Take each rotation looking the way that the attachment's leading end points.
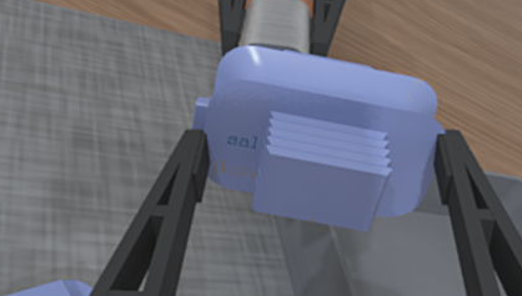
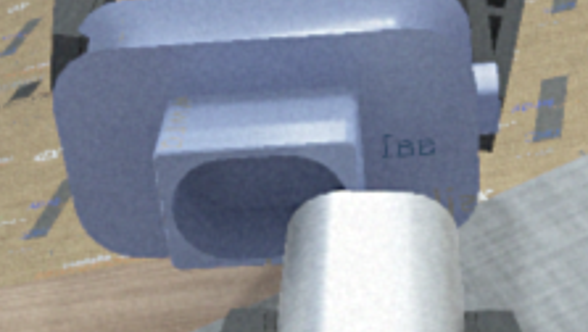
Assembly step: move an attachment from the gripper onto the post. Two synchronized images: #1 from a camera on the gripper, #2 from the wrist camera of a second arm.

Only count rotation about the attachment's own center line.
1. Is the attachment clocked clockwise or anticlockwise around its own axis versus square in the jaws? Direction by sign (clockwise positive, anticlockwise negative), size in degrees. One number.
13
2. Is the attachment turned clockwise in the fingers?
Yes
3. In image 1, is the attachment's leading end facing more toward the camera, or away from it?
Away
